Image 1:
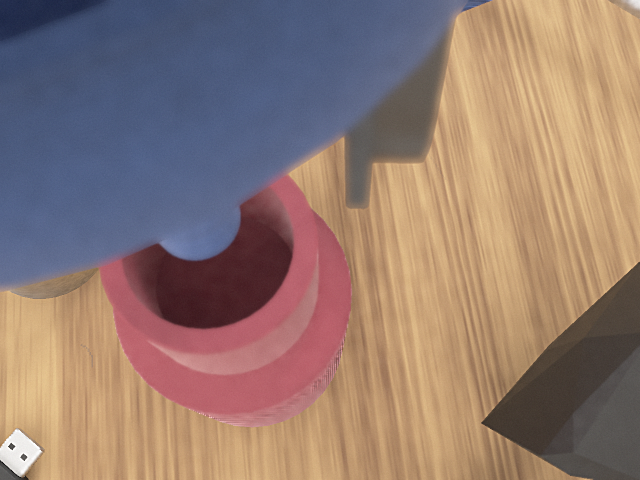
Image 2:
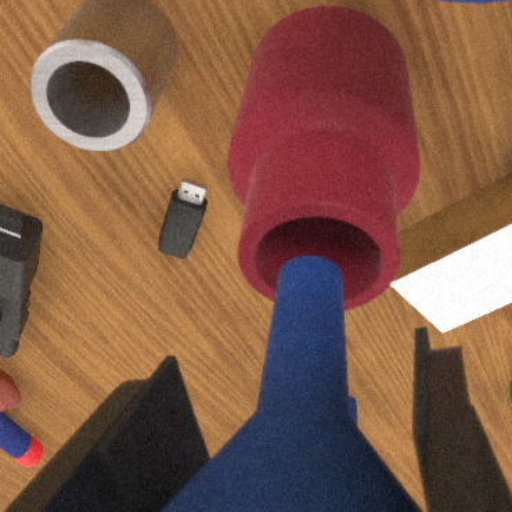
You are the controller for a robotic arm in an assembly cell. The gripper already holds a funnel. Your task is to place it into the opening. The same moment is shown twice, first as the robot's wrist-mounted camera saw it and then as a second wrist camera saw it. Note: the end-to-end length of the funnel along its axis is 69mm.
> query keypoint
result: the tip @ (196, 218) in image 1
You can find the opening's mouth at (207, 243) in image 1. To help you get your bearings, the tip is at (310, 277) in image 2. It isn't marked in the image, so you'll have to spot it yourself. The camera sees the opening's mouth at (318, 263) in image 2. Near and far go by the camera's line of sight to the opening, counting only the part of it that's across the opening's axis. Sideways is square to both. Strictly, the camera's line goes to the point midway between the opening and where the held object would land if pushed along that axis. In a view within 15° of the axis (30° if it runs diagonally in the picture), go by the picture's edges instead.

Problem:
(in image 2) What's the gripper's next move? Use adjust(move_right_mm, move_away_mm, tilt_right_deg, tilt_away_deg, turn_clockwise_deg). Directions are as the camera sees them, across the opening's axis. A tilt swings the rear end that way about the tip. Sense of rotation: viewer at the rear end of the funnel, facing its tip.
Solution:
adjust(1.2, 1.5, 0, 0, 0)
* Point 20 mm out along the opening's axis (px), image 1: (177, 185)
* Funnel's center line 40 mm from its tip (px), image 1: (98, 23)
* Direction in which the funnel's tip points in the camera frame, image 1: [0.01, 0.32, 0.95]
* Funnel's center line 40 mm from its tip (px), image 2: (299, 490)
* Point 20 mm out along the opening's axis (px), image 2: (313, 353)
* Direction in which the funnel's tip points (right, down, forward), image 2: [-0.01, -0.64, 0.77]
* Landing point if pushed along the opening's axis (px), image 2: (311, 257)
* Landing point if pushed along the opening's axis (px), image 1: (203, 231)

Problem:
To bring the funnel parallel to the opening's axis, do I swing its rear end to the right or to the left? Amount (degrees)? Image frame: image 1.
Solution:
0°
